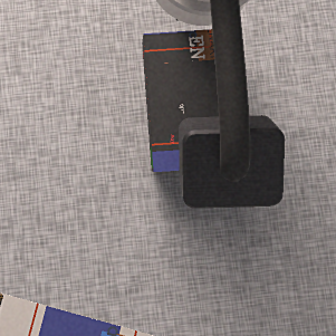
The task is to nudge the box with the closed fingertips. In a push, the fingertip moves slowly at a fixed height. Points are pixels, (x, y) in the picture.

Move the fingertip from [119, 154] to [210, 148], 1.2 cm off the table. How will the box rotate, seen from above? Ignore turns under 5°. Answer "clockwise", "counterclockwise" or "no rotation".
counterclockwise

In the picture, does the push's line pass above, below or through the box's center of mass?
Below it

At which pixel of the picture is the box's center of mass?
[191, 100]

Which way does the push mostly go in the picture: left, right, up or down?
right
